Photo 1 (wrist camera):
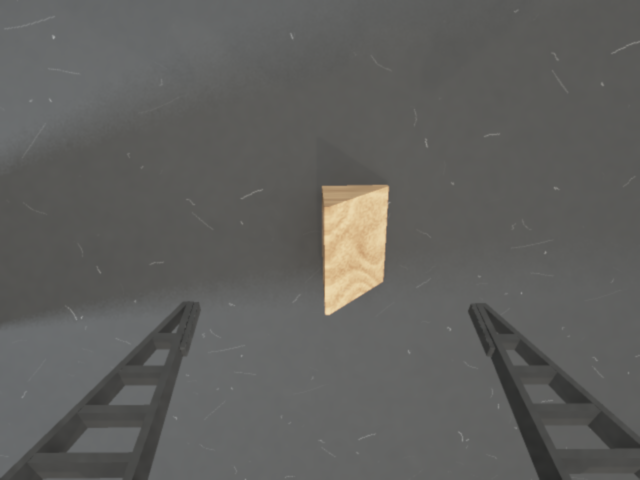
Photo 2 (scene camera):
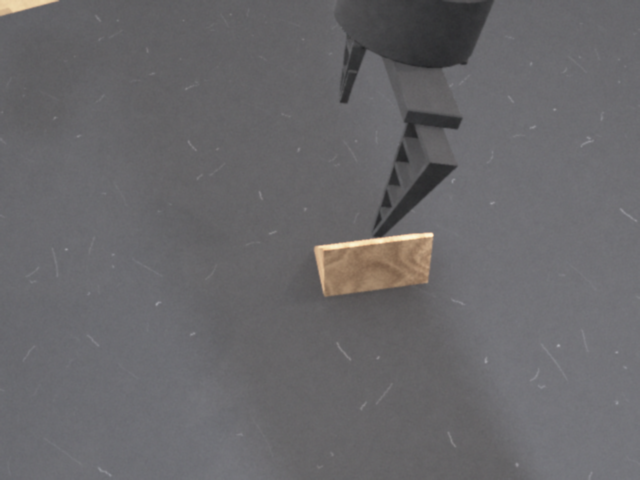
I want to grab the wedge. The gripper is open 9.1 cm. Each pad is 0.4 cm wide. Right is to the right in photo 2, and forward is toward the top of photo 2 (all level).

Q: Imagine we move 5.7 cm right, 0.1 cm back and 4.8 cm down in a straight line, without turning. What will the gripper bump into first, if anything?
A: Nothing
